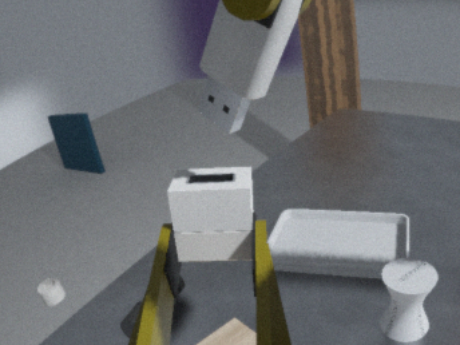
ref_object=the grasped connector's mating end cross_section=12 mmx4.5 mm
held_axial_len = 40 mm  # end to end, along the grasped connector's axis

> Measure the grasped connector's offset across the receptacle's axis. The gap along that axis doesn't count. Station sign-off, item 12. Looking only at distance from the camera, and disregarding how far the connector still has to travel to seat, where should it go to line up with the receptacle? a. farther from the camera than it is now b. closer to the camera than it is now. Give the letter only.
a

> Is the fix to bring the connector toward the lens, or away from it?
Away from the lens, 2 mm.

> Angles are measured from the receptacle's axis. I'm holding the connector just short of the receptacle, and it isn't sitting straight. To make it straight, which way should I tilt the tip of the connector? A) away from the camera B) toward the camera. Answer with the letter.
B

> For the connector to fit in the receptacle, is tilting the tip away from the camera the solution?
No

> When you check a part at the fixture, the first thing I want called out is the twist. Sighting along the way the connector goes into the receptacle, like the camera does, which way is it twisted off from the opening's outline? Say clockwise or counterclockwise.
clockwise

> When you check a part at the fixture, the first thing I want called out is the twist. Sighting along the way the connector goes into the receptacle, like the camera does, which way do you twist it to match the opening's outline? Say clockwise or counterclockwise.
counterclockwise

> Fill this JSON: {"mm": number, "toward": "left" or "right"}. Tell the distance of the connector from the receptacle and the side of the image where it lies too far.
{"mm": 3, "toward": "right"}

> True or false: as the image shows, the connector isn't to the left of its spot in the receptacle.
True
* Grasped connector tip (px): (218, 120)
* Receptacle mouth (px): (211, 178)
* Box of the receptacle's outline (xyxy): [187, 173, 233, 183]
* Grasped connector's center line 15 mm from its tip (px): (234, 70)
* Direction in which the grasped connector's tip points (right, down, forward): [-0.34, 0.63, 0.70]
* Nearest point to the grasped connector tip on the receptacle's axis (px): (206, 118)
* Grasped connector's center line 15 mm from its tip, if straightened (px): (214, 64)
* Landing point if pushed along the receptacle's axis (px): (222, 180)
